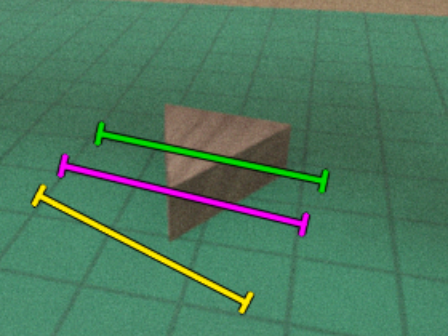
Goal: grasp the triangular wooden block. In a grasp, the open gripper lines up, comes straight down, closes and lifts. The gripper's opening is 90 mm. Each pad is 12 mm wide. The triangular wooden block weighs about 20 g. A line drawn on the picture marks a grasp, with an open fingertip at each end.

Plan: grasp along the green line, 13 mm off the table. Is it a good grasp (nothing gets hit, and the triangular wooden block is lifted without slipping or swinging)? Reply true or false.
true
